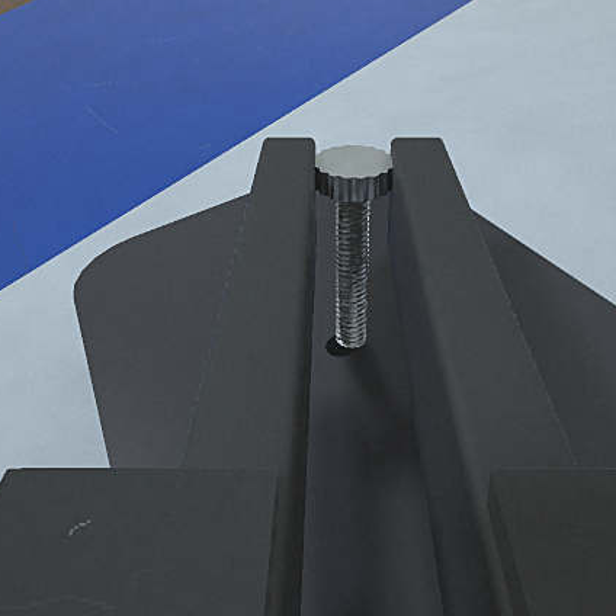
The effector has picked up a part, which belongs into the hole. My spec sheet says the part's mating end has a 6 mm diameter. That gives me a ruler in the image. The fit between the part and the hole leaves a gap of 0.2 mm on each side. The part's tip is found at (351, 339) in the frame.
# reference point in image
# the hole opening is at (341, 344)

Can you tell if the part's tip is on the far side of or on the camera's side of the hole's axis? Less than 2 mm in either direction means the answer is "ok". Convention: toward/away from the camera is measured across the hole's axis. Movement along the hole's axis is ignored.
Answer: ok
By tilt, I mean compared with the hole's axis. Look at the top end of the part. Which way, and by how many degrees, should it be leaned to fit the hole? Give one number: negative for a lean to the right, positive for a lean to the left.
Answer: +9°
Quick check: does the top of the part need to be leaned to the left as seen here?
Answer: Yes.
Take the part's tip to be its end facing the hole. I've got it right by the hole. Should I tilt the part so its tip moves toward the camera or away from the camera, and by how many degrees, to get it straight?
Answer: Tip away from the camera, 3°
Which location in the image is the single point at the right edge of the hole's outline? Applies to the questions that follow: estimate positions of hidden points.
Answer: (357, 341)
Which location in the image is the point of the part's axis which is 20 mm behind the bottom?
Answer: (352, 250)
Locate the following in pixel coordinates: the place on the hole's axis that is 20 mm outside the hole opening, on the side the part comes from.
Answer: (325, 260)
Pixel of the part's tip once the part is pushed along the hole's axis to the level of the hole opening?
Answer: (351, 341)
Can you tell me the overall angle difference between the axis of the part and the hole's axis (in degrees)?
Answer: 10
